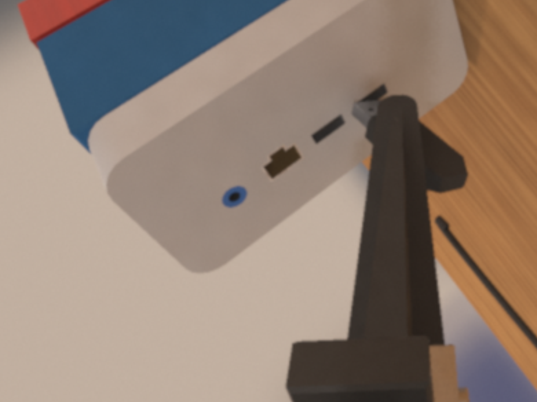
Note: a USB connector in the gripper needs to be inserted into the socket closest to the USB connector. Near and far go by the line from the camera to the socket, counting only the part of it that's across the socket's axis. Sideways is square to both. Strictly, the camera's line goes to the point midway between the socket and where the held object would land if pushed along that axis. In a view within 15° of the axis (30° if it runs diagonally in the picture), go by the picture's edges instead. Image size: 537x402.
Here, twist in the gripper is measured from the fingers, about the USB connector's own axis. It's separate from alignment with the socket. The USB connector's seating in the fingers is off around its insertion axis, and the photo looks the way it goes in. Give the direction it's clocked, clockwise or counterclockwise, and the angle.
clockwise, 21.9°
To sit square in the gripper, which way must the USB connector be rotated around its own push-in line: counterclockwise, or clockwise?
It must be rotated counterclockwise, by 21.9 degrees.
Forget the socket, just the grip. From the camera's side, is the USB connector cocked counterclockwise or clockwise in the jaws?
clockwise
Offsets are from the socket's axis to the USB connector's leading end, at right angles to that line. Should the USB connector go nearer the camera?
No
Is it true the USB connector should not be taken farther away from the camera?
No
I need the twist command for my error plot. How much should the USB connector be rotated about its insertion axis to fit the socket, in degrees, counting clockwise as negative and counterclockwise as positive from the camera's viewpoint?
34.6°
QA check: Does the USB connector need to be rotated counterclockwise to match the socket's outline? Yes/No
Yes
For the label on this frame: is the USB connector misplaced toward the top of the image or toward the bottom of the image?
Bottom
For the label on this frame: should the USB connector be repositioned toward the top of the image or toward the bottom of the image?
Top
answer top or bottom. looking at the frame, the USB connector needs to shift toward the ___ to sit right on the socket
top
